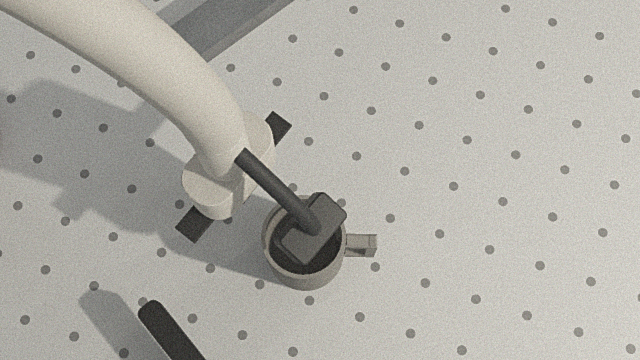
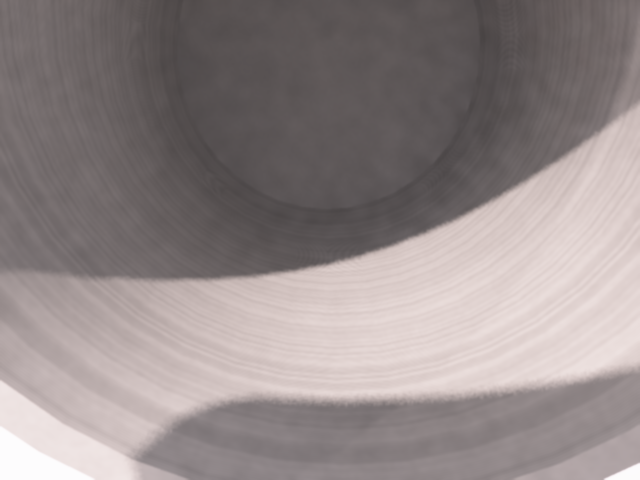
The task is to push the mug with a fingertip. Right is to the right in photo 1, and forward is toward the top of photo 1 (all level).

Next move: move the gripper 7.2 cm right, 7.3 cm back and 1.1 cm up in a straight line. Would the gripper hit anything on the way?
Yes.
